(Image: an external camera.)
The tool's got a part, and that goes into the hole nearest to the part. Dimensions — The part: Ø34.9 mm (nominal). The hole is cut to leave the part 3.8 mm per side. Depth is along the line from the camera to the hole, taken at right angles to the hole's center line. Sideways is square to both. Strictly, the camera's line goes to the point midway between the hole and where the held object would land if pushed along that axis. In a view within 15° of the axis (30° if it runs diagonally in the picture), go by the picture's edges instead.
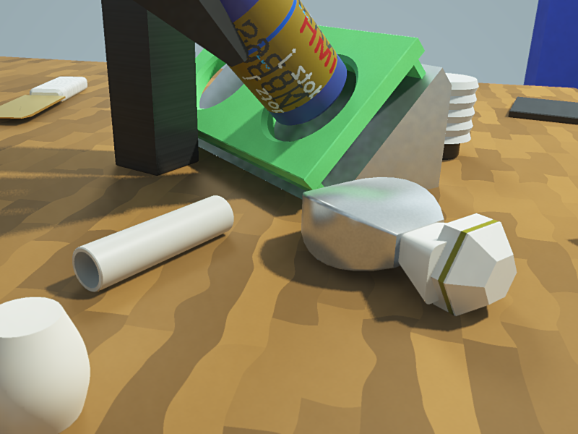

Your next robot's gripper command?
It's lined up and straight, so guide it straight in.
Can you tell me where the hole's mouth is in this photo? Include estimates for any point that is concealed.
(307, 97)
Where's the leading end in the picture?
(311, 94)
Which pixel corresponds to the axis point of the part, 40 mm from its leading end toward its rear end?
(252, 19)
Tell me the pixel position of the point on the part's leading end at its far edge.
(299, 79)
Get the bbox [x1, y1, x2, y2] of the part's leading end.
[279, 65, 344, 124]
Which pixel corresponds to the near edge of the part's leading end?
(324, 111)
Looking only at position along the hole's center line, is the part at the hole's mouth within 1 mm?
yes
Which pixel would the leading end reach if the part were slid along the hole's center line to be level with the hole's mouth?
(312, 96)
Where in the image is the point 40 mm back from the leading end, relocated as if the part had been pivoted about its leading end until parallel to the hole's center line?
(253, 19)
